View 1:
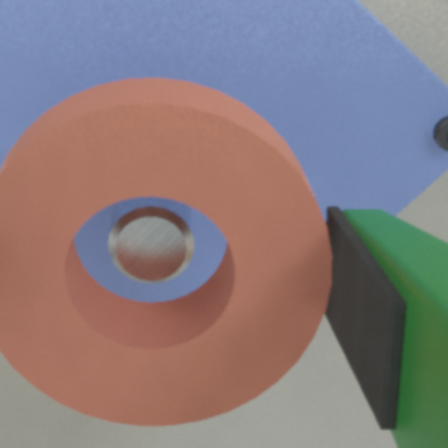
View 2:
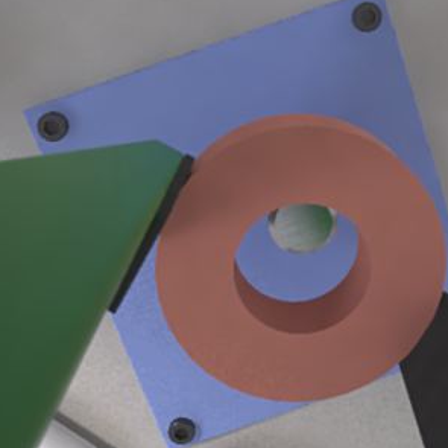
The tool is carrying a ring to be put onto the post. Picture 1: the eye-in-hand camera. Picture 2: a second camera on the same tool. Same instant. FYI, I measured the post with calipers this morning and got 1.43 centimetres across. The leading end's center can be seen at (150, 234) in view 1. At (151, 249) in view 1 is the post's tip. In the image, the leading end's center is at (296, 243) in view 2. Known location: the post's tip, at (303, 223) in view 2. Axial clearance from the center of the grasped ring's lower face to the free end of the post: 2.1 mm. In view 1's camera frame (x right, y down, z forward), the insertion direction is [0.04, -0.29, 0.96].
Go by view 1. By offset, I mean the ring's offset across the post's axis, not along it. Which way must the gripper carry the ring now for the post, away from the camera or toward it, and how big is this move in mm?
Away from the camera, 3.8 mm.

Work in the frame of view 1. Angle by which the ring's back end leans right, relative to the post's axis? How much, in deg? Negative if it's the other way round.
0
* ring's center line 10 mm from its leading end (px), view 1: (149, 264)
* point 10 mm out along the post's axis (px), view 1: (150, 280)
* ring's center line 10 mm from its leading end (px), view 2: (301, 263)
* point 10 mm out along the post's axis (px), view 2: (309, 241)
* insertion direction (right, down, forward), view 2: [-0.07, -0.19, 0.98]
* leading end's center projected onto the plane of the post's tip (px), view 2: (295, 239)
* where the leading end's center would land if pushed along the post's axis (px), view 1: (150, 228)
